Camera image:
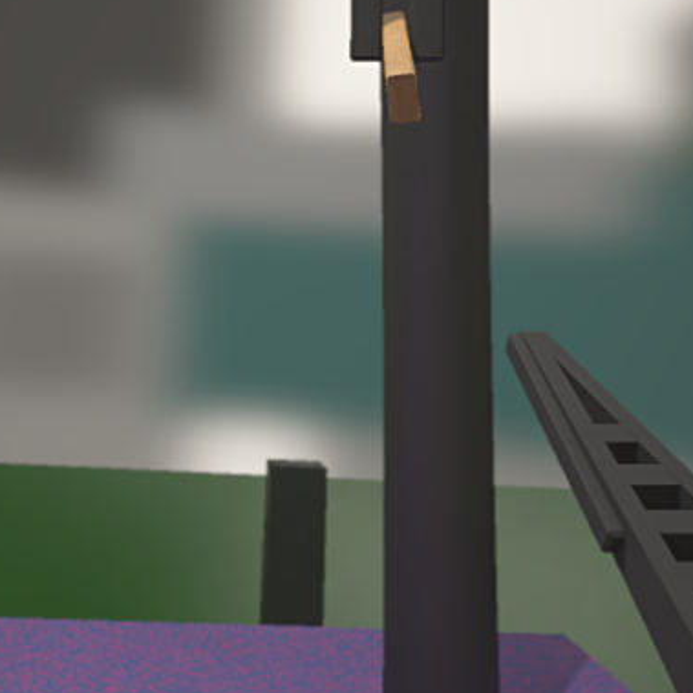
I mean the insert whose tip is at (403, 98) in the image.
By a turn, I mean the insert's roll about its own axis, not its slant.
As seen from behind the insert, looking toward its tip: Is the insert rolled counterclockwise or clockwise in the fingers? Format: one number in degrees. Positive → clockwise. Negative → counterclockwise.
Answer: 8
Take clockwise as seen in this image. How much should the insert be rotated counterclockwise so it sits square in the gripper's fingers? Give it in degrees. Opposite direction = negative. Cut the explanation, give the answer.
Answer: -8
